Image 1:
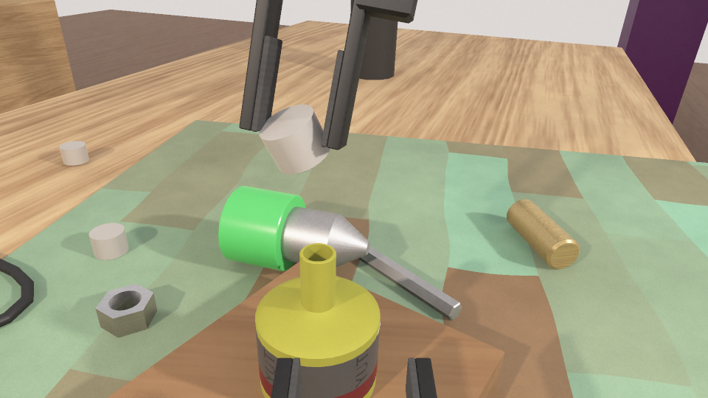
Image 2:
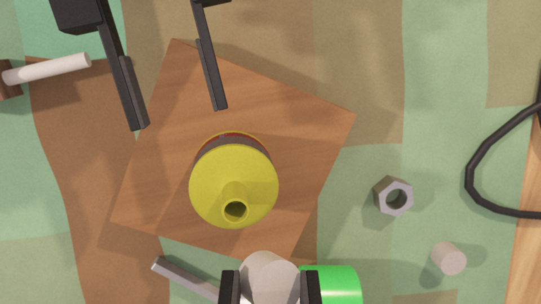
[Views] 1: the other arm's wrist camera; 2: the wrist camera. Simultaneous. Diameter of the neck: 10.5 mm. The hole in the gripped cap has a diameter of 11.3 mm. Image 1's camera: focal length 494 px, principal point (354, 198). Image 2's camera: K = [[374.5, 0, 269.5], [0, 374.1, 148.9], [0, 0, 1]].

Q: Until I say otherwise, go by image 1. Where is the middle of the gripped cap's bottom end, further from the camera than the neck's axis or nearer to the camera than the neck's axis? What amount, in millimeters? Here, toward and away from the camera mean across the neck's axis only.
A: 12.3 mm further

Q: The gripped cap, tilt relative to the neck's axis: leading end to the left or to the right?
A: Right

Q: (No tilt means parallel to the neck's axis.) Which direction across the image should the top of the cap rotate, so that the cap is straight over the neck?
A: Right

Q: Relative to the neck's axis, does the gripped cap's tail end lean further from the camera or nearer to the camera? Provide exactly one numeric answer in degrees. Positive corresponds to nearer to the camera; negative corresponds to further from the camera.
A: +10

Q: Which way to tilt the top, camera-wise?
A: Away from the camera.
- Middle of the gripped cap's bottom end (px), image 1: (304, 156)
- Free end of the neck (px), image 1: (317, 252)
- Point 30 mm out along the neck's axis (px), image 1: (317, 155)
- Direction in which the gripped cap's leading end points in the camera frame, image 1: [0.36, 0.72, 0.60]
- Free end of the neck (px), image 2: (235, 211)
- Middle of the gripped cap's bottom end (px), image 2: (260, 275)
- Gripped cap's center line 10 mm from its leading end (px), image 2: (274, 285)
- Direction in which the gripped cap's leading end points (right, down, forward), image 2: [-0.44, 0.01, 0.90]
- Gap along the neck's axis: 24.7 mm
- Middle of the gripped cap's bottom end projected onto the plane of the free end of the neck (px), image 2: (254, 236)
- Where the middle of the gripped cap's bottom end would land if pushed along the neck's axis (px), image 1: (305, 230)

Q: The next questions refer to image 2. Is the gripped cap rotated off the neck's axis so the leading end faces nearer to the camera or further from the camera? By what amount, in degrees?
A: 15° further

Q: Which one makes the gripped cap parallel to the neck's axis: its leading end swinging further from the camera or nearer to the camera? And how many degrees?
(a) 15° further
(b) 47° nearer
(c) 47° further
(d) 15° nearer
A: d

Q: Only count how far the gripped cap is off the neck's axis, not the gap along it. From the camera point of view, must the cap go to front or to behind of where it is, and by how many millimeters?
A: To front, 11.2 mm

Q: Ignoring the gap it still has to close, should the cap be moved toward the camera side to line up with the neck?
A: Yes
